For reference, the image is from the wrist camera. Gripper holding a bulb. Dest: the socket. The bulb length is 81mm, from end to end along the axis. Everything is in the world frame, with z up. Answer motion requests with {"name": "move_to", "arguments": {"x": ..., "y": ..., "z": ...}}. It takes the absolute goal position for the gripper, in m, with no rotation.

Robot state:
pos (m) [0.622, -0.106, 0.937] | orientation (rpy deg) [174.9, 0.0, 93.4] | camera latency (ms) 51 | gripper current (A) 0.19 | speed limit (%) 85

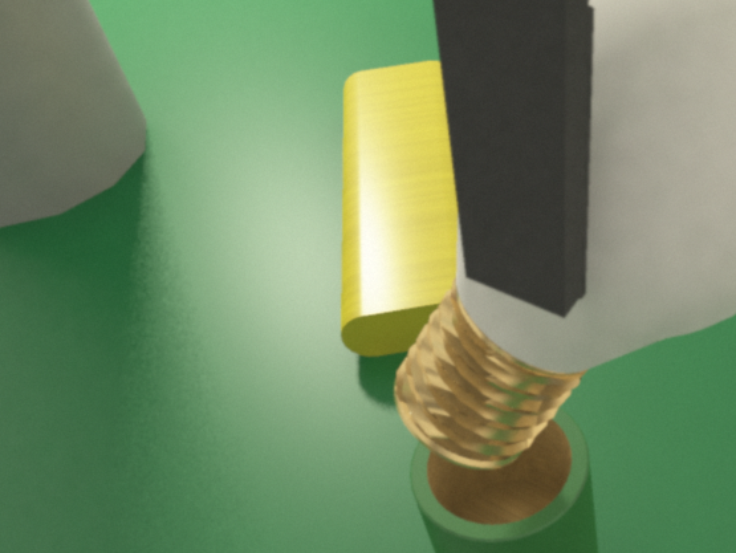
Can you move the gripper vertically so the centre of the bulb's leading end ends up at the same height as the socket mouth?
{"name": "move_to", "arguments": {"x": 0.622, "y": -0.106, "z": 0.922}}
